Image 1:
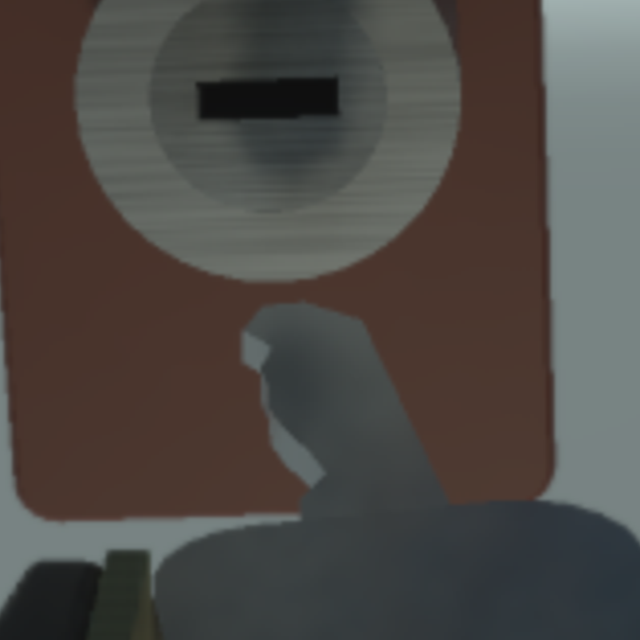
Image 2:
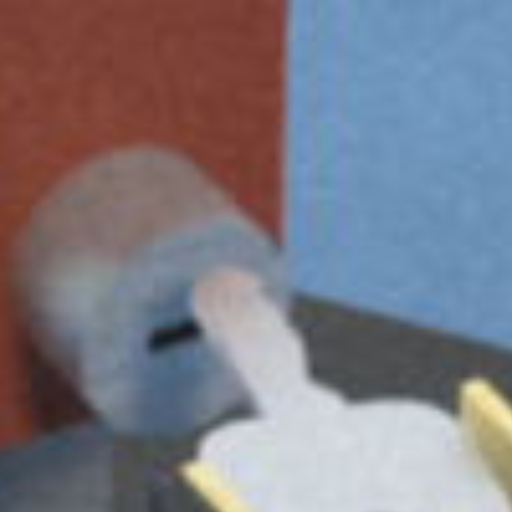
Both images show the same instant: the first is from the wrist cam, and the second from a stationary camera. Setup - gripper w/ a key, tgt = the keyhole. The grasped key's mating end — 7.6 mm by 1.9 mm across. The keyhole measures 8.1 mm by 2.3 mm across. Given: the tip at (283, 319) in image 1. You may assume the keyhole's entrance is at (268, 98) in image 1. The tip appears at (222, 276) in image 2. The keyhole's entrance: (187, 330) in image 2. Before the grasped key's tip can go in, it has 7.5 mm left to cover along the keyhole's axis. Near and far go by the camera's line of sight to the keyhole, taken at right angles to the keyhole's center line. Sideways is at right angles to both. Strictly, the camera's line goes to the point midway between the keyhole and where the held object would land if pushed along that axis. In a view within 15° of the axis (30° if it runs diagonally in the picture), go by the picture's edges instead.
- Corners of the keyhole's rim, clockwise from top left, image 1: (196, 81), (337, 76), (339, 116), (198, 121)
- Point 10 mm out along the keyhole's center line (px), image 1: (258, 152)
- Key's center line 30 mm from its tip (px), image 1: (395, 584)
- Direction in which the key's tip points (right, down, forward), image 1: [-0.22, -0.30, 0.93]
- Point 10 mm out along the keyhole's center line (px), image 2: (241, 388)
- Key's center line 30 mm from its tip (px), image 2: (327, 453)
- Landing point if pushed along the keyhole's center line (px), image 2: (180, 233)
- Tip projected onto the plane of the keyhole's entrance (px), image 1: (289, 272)
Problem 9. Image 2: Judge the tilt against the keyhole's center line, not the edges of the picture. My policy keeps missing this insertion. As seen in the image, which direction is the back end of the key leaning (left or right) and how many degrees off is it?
Left, 8 degrees
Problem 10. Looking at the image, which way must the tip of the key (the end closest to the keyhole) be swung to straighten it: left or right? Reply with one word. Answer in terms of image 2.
left
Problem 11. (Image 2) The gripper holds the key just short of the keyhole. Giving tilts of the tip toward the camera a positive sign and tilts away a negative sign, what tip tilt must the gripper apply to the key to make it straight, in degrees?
+11°
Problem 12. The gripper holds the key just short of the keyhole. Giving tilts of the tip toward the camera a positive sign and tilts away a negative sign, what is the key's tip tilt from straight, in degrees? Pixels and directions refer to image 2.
-11°
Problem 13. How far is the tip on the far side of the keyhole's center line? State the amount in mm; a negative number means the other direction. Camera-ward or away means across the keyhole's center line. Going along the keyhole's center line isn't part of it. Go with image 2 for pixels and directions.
-9
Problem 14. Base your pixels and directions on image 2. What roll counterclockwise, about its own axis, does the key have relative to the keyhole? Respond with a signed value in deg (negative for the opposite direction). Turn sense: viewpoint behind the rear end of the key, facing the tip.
-2
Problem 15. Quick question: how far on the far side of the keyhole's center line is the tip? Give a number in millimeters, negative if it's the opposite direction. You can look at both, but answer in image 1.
+10
